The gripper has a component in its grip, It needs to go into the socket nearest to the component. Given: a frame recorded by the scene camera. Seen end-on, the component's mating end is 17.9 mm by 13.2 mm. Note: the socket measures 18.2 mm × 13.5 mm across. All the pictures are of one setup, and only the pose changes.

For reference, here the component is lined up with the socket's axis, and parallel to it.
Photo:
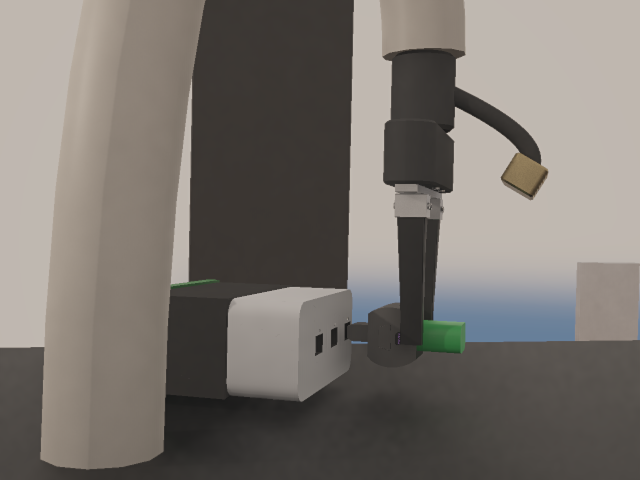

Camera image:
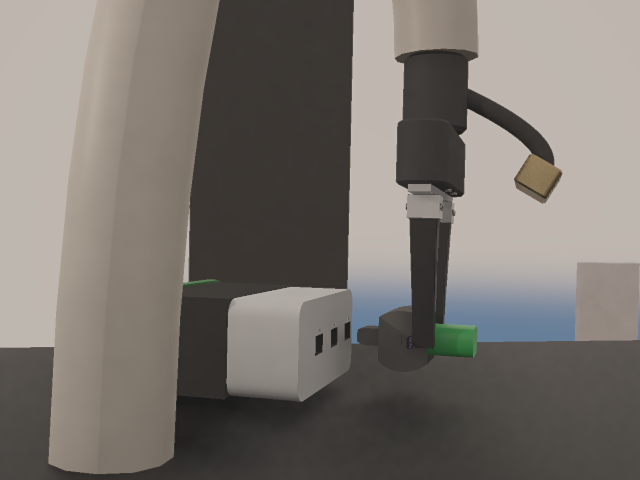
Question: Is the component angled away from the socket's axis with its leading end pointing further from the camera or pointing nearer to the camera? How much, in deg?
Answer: 0 deg

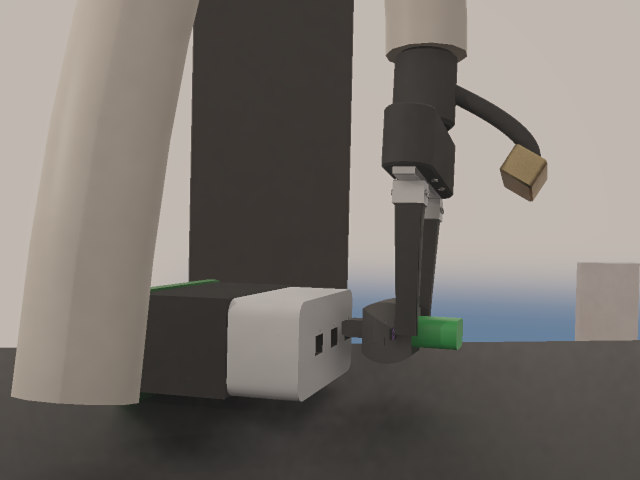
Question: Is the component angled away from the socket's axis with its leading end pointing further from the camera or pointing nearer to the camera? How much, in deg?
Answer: 1 deg further

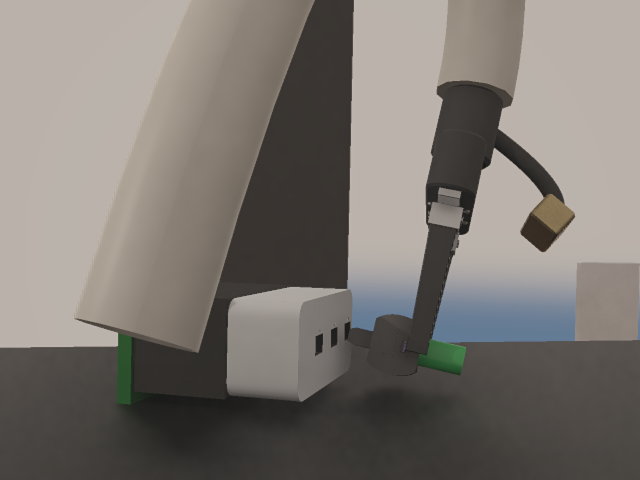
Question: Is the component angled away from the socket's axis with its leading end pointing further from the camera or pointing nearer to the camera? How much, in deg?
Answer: 7 deg nearer

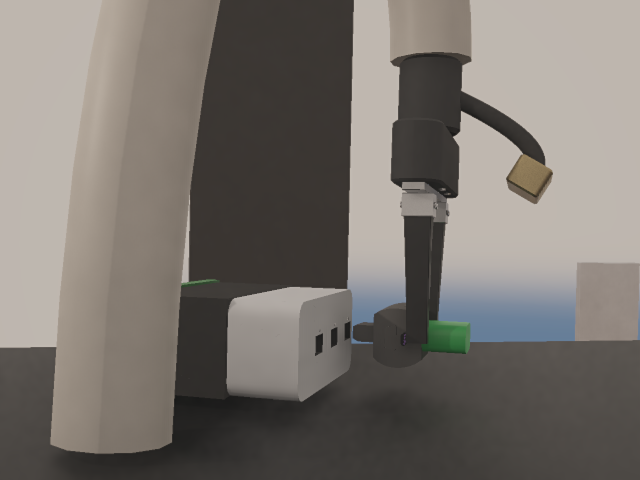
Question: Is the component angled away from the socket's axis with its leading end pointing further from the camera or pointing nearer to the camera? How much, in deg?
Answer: 0 deg

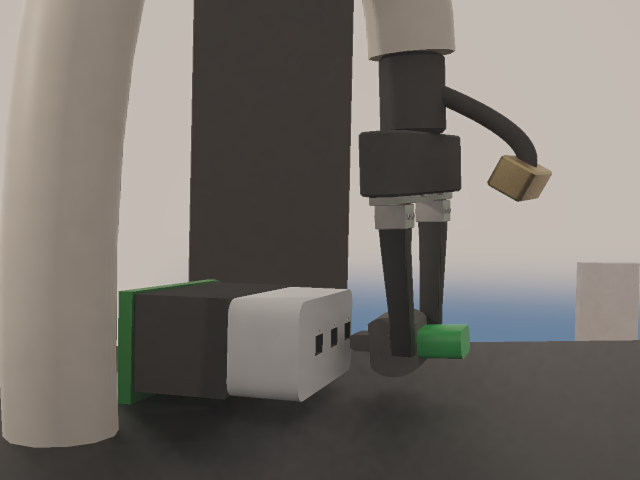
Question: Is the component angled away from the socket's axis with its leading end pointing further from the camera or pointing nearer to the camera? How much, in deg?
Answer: 5 deg further

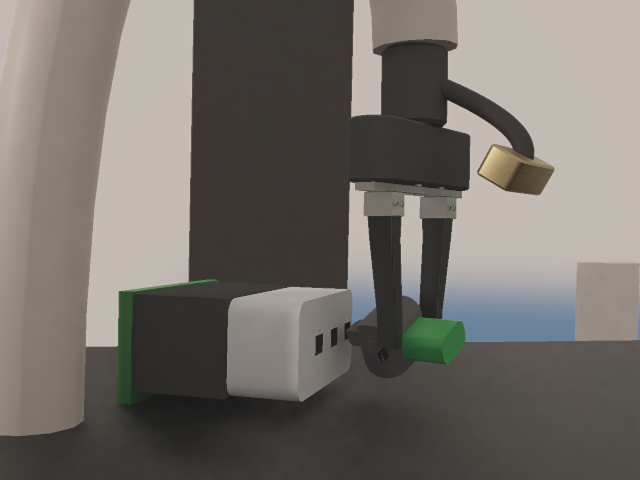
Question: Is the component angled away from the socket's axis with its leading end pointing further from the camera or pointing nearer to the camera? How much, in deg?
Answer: 21 deg further

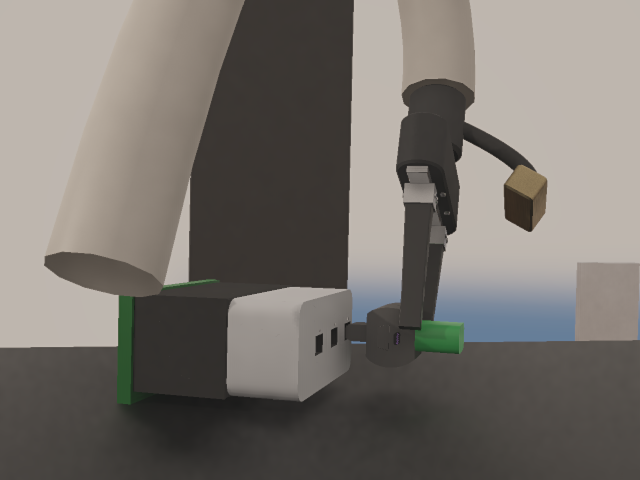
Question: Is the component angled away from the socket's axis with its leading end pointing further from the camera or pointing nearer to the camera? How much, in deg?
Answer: 0 deg
